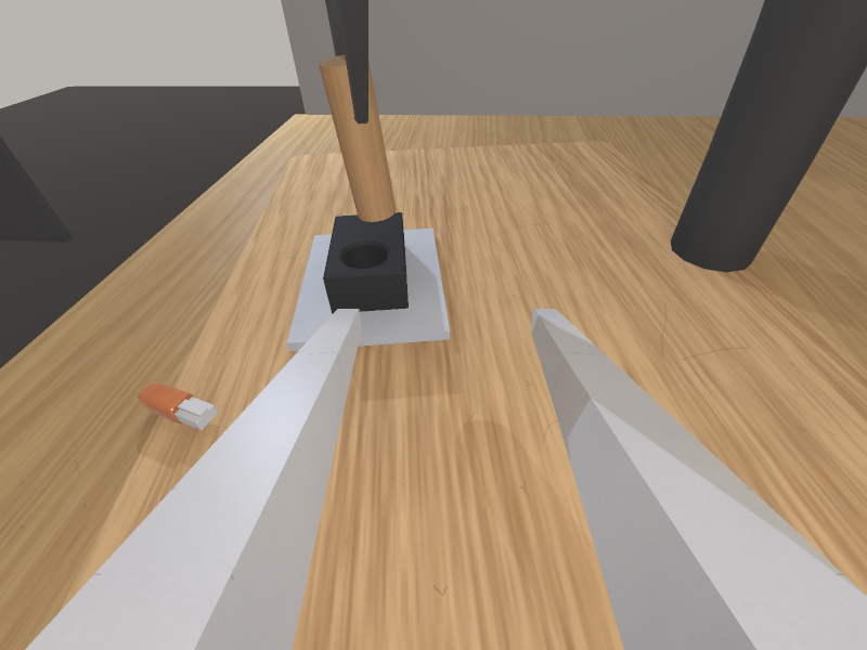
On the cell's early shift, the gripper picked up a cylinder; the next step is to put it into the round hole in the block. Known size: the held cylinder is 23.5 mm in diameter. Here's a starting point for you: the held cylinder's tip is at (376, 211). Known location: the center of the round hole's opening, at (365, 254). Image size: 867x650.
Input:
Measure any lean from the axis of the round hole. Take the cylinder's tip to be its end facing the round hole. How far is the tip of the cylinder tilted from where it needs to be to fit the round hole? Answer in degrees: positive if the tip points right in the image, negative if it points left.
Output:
+4.9°

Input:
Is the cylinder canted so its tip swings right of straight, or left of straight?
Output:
Right

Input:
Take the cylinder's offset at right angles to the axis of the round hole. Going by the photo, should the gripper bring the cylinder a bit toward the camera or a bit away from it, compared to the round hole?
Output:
A bit toward the camera, 2.2 mm.

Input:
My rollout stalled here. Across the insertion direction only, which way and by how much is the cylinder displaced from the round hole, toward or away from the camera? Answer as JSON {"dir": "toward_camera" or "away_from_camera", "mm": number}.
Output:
{"dir": "away_from_camera", "mm": 2.2}
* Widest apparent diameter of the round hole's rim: 45 px
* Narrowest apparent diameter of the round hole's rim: 24 px
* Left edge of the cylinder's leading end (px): (357, 215)
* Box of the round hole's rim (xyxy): [342, 242, 387, 266]
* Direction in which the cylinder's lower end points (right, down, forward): [0.10, 0.71, 0.70]

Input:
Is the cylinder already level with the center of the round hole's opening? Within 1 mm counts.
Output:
No
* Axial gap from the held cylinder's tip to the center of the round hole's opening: 27.1 mm
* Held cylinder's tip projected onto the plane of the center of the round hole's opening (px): (381, 250)
